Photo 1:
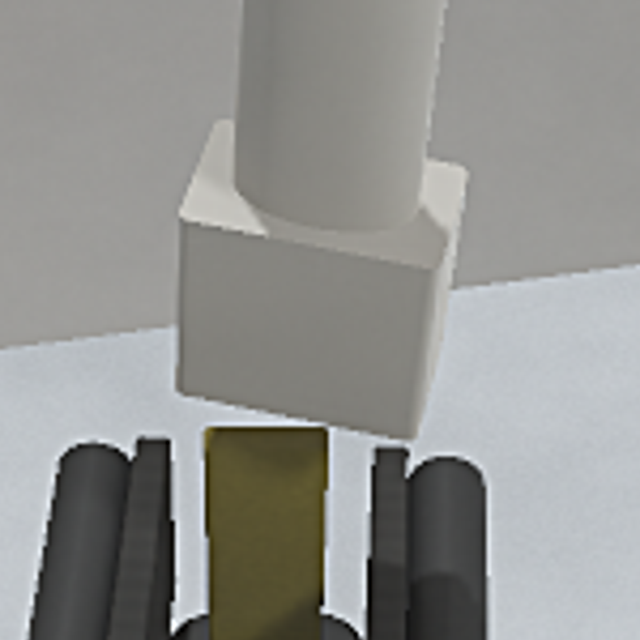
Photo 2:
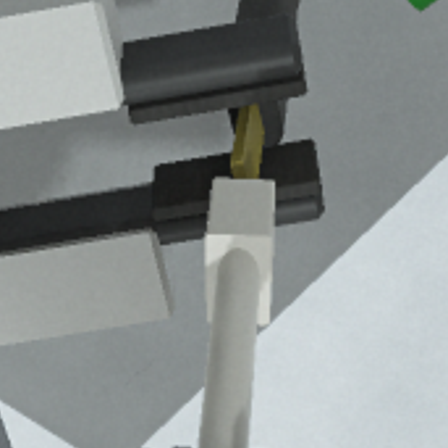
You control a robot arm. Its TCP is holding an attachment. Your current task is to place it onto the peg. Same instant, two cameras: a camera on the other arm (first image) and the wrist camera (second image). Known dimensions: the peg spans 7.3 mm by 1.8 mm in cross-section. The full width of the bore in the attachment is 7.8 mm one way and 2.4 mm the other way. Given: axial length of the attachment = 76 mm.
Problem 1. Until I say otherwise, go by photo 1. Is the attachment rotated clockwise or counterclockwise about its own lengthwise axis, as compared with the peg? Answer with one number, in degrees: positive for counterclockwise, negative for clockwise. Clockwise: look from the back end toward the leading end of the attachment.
-14
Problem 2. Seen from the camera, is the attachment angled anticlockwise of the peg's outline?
No
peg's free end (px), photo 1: [266, 438]
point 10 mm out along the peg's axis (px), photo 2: [236, 223]
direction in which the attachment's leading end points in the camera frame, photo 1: [-0.06, 0.65, 0.76]
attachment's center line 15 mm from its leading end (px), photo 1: [327, 165]
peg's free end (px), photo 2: [242, 185]
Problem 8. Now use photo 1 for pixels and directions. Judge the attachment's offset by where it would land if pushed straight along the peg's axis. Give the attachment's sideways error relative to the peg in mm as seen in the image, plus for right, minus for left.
+2 mm
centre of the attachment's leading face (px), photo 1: [310, 370]
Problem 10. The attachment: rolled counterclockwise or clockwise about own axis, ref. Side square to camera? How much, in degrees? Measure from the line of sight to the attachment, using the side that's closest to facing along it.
9° clockwise
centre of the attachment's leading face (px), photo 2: [243, 222]
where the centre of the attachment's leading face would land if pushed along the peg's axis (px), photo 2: [246, 200]
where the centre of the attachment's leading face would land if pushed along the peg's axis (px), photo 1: [308, 438]
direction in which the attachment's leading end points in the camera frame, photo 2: [0.04, -0.68, 0.73]
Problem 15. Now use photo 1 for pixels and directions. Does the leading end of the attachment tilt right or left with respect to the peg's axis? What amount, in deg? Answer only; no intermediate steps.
2° left
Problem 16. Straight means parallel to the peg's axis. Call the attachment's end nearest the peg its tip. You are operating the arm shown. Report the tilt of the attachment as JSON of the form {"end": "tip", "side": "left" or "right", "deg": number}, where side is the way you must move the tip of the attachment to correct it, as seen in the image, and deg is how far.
{"end": "tip", "side": "right", "deg": 2}
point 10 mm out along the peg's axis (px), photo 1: [266, 317]
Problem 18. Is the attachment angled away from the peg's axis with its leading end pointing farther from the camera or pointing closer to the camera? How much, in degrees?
1° closer
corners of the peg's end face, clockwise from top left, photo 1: [203, 427], [328, 427], [329, 450], [203, 450]
